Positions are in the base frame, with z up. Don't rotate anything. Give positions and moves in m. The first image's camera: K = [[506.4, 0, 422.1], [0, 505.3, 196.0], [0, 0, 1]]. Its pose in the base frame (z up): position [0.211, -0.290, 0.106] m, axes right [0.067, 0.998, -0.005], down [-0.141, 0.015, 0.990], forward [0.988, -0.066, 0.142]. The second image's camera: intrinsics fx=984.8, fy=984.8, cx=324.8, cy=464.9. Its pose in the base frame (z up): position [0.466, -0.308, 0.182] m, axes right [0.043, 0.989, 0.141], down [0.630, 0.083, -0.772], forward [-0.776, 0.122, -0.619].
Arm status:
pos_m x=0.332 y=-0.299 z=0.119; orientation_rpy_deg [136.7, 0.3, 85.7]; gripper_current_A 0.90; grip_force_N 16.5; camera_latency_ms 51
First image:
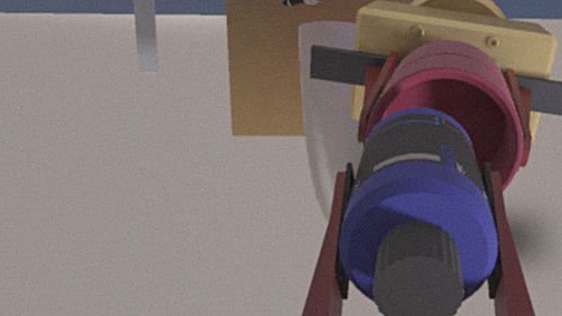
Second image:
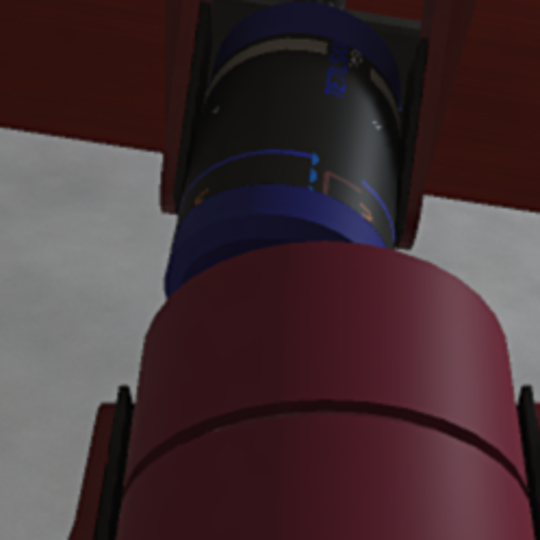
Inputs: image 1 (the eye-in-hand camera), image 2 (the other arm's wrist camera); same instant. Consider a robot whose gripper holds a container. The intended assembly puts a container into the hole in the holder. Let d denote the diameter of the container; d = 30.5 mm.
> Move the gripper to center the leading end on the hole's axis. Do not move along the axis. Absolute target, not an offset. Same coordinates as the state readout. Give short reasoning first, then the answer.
Now at x=0.332 y=-0.299 z=0.119
Move by x=0.000 y=0.007 z=0.000
x: 0.332 + 0.000 = 0.332
y: -0.299 + 0.007 = -0.292
z: 0.119 + 0.000 = 0.119
Final answer: x=0.332 y=-0.292 z=0.119
